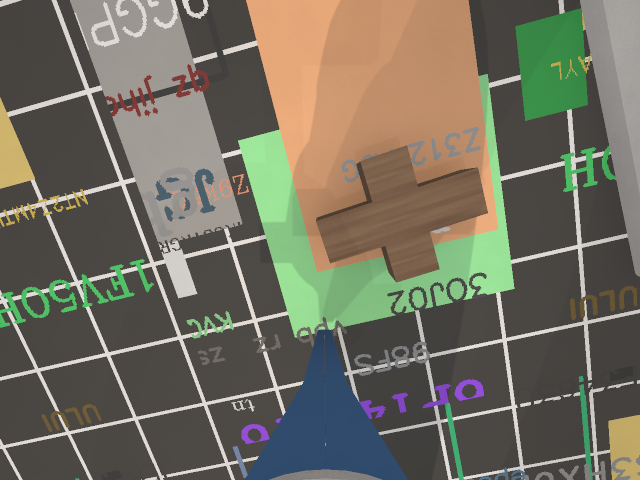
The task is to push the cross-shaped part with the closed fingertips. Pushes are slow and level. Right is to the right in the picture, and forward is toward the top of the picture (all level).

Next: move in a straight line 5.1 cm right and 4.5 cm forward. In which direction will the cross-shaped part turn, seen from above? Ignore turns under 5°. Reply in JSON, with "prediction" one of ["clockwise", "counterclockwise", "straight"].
{"prediction": "counterclockwise"}
